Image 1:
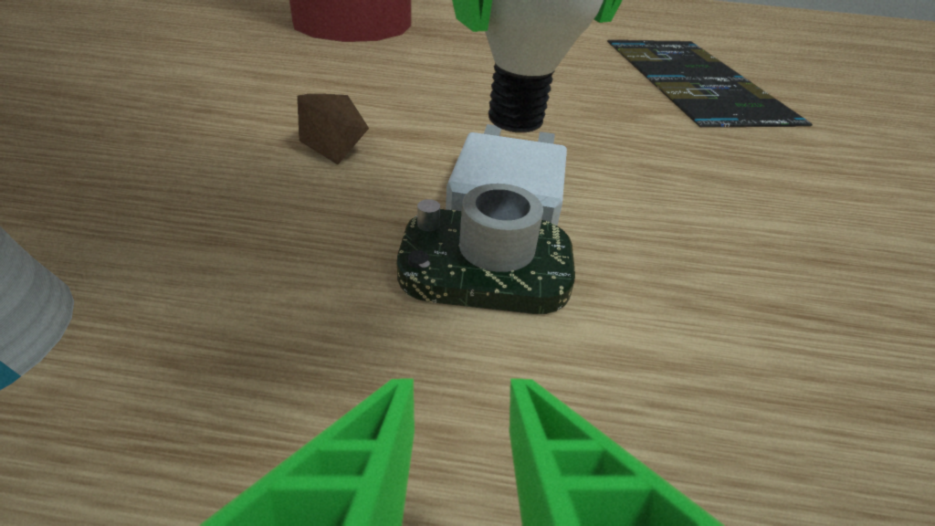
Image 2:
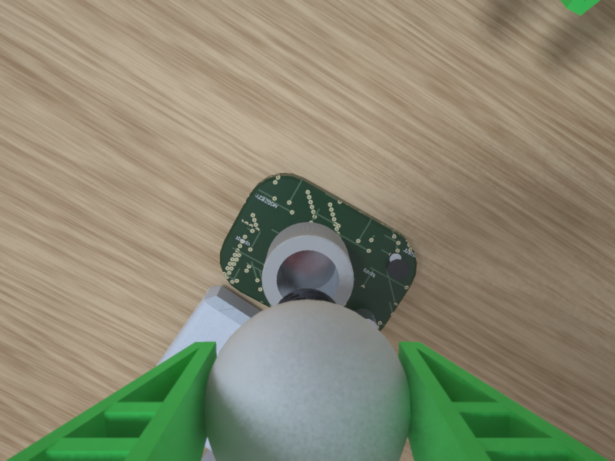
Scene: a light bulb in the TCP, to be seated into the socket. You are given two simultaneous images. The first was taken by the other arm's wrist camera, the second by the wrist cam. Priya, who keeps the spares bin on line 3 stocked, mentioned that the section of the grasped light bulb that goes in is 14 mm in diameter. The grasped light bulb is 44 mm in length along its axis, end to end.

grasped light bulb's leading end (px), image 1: x=515, y=119
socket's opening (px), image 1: x=502, y=204
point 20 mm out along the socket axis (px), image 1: x=511, y=137
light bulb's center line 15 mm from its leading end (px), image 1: x=525, y=58
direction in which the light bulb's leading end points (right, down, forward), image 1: [-0.08, 0.72, 0.69]
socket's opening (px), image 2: x=307, y=280
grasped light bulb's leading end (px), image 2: x=307, y=320
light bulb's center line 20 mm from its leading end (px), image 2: x=307, y=367
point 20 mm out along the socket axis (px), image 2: x=307, y=312
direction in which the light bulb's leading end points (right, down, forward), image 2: [0.00, -0.18, 0.98]
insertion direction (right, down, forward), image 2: [0.00, -0.23, 0.97]
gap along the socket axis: 24.9 mm
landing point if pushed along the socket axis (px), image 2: x=307, y=279
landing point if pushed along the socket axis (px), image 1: x=503, y=204
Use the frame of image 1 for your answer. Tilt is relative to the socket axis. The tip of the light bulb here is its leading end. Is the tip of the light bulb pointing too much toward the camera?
No
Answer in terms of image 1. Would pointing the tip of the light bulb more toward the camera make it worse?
No
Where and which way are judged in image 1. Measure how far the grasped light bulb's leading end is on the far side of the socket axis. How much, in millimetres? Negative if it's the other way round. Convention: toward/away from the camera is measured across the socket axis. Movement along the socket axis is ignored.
-0.1
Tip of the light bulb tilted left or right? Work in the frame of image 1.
Left
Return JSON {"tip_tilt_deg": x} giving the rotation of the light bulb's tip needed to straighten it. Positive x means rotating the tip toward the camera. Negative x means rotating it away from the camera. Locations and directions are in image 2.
{"tip_tilt_deg": 3}
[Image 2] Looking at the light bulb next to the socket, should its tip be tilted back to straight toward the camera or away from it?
Its tip should be tilted back toward the camera.
